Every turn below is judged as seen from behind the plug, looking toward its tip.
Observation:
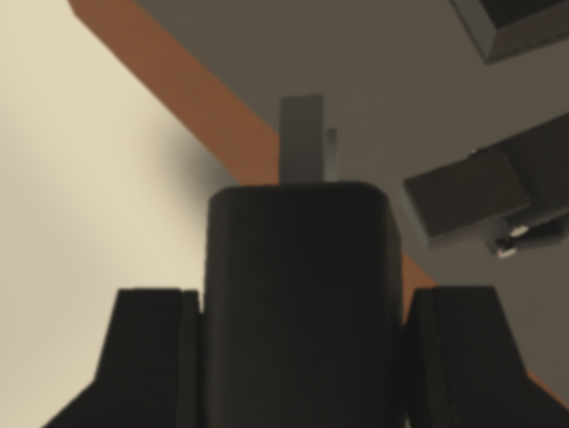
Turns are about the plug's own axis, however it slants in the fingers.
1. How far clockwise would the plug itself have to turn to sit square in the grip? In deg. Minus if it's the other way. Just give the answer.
13.8
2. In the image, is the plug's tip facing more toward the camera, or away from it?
away
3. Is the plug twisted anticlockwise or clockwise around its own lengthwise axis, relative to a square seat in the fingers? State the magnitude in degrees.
anticlockwise, 13.8°
